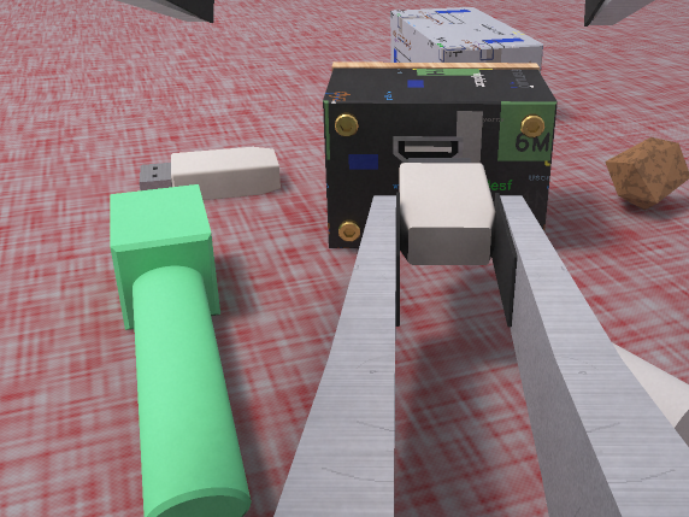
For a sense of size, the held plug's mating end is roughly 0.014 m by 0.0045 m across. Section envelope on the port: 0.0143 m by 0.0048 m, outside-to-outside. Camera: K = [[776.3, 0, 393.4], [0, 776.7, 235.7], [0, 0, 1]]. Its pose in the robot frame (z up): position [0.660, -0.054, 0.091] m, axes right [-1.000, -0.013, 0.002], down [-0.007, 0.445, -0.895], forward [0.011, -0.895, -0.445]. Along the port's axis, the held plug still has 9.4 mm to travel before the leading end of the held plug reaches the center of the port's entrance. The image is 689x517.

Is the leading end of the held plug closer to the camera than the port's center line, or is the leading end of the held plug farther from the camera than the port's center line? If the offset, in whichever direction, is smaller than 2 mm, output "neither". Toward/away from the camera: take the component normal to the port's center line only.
neither
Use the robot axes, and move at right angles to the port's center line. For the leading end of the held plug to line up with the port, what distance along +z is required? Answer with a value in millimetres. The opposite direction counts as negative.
0
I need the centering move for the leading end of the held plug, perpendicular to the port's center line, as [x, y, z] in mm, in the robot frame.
[2.3, 0.0, 0.5]
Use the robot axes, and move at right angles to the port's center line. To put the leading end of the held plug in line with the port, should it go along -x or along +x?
+x
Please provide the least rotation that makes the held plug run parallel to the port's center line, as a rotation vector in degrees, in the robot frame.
[0, 0, 0]
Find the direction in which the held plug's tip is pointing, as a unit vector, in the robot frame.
[0.01, -1.00, 0.00]
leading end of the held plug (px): (439, 166)
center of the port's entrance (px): (428, 150)
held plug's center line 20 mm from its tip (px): (443, 202)
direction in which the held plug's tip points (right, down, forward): [0.01, -0.44, 0.90]
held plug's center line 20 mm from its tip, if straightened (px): (442, 202)
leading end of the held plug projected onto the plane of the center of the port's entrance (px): (437, 152)
